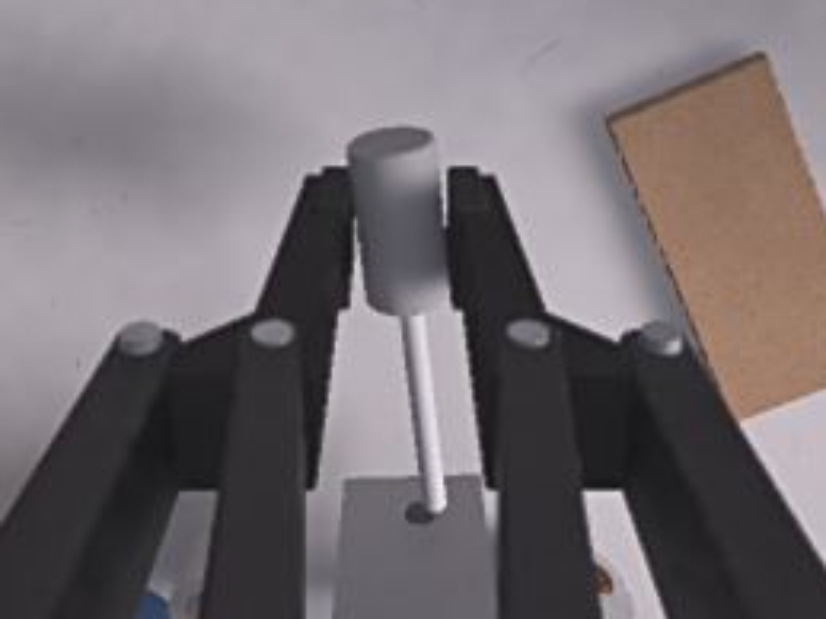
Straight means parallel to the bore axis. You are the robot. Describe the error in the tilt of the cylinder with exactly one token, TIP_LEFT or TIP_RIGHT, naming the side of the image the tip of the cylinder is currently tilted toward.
TIP_RIGHT

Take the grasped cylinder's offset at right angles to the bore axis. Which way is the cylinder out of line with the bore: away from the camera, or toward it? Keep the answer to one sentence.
It is out of line toward the camera.

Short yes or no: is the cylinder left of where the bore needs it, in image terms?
No

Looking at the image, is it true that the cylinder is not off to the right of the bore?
No
